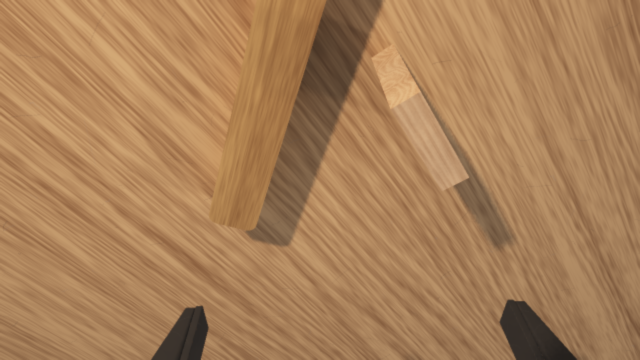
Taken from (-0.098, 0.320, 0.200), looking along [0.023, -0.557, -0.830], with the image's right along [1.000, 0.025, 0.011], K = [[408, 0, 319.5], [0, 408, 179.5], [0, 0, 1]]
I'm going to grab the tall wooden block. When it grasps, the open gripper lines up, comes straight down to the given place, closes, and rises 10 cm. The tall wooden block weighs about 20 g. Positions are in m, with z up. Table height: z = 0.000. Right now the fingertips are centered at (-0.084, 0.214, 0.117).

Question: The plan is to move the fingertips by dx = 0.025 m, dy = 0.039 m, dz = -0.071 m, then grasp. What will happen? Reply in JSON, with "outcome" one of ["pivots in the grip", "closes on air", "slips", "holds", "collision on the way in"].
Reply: {"outcome": "holds"}

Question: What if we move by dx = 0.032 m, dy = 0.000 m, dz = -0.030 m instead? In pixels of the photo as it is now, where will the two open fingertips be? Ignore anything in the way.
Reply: (310, 250) and (557, 245)

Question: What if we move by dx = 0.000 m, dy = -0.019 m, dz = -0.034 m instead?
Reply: (230, 277) and (457, 272)

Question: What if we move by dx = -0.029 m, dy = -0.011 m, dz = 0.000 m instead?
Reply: (122, 336) and (407, 330)

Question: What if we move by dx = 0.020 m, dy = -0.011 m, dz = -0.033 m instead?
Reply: (278, 264) and (512, 259)

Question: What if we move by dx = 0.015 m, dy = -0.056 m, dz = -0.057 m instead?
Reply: (276, 294) and (459, 290)

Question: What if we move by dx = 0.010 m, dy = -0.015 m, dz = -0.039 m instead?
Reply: (256, 261) and (480, 257)

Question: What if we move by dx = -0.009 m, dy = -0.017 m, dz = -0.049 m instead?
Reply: (216, 246) and (429, 242)
